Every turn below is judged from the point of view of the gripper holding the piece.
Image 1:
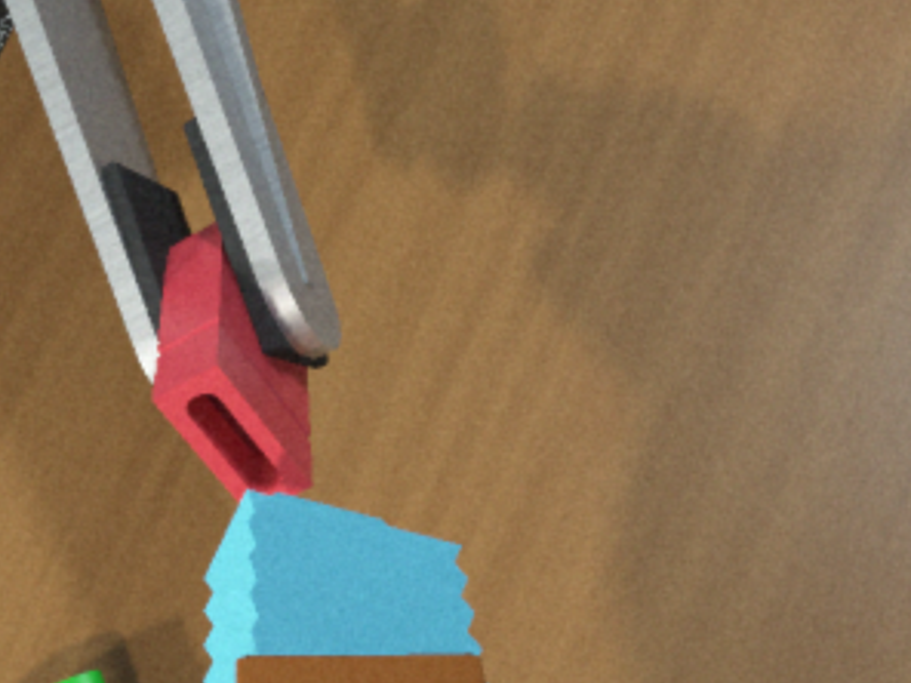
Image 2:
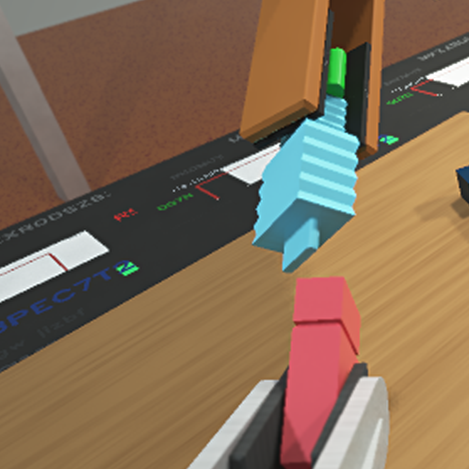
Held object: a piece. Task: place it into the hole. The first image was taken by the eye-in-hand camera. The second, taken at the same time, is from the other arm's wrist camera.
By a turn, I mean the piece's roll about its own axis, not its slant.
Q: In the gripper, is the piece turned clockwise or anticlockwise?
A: Clockwise

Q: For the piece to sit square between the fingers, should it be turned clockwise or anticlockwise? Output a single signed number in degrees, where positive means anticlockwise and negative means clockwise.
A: 19.1
